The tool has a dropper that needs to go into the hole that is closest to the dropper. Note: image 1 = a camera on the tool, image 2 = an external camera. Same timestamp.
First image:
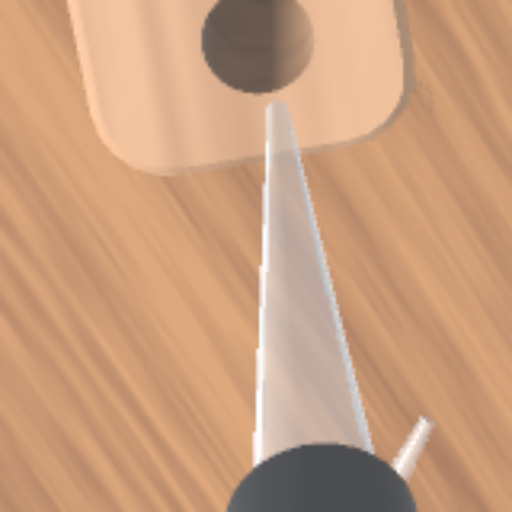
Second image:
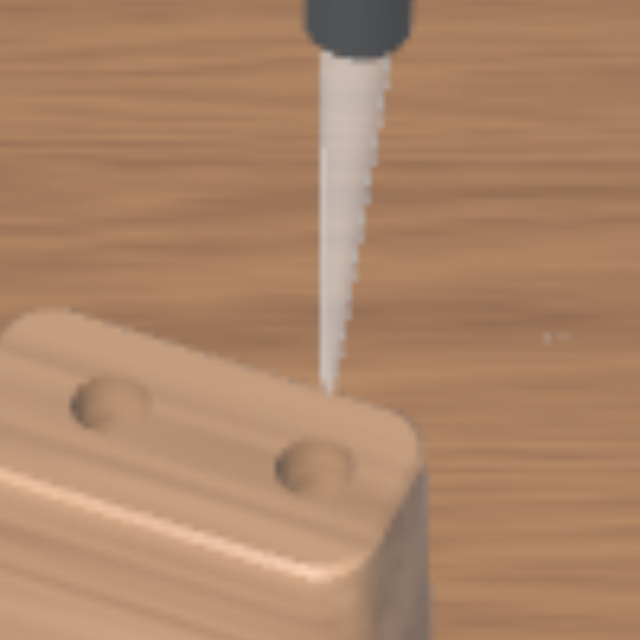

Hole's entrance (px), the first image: (257, 40)
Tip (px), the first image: (277, 109)
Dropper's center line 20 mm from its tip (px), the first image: (292, 251)
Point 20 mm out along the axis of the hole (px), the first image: (257, 140)
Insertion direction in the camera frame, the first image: [-0.02, -0.27, 0.96]
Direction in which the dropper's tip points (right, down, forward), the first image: [-0.06, -0.34, 0.94]
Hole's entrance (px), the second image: (315, 467)
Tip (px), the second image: (328, 388)
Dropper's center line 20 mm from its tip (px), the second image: (339, 247)
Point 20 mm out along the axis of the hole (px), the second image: (306, 330)
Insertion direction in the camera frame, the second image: [-0.05, 0.60, 0.80]
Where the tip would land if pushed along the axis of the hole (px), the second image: (332, 463)
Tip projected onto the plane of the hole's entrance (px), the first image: (277, 56)
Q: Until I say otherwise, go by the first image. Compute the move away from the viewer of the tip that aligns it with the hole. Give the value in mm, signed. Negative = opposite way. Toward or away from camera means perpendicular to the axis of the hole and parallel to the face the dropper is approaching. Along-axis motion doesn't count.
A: -1.2
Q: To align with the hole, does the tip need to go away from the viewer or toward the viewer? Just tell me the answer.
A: Toward
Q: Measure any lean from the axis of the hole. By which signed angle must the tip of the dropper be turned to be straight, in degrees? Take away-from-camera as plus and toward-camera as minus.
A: +5°
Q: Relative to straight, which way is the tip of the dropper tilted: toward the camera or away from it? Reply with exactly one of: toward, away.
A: toward
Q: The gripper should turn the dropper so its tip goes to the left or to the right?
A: So the tip goes to the right.
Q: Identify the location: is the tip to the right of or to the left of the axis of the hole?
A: Right
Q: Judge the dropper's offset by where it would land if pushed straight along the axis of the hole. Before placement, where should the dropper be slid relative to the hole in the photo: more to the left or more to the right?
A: It should be slid more to the left.
